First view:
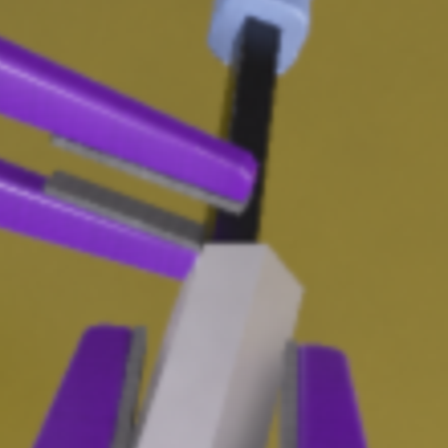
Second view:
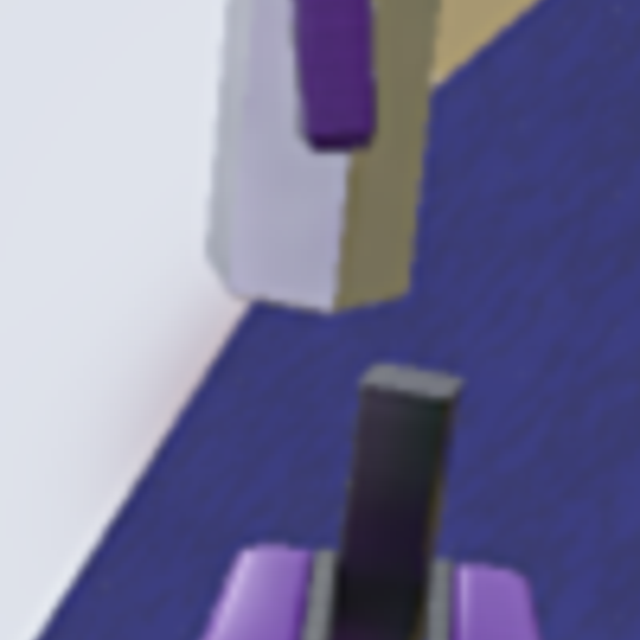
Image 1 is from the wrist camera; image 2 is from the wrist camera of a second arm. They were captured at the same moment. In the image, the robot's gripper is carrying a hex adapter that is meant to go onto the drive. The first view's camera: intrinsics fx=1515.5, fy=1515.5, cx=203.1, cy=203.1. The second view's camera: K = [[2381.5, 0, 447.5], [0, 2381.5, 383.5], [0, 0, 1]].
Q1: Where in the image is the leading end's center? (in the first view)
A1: [242, 285]
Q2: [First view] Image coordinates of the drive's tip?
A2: [221, 301]
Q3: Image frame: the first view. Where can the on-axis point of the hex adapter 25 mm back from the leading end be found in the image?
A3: [201, 429]
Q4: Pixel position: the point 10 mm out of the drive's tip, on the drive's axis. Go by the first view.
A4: [214, 356]
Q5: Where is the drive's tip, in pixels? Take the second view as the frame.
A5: [412, 380]
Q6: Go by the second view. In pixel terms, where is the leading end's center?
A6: [304, 279]
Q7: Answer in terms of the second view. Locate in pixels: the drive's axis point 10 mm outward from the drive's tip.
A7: [432, 243]
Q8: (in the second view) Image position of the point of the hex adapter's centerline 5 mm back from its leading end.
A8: [311, 211]
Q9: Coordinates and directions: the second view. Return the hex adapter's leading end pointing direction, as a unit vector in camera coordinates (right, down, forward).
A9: [-0.11, 0.93, 0.35]
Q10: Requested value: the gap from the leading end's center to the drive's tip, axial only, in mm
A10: 5.9 mm
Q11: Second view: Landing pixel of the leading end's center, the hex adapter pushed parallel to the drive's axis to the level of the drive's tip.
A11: [294, 358]
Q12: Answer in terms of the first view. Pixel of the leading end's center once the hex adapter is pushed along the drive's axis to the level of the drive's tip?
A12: [246, 254]
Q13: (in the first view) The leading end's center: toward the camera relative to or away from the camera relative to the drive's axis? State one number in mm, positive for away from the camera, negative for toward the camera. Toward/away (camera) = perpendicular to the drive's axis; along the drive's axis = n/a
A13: -8.3
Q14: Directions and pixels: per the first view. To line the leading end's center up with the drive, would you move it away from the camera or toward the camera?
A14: away
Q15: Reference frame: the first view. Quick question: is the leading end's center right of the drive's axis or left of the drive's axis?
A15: right
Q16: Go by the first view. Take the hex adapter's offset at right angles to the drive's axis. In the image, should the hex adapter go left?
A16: Yes
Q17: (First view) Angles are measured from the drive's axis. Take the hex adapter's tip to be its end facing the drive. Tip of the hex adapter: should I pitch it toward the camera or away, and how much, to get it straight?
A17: Toward, 2.1°
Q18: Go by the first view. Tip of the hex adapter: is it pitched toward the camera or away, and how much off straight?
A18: Away, 2.1°
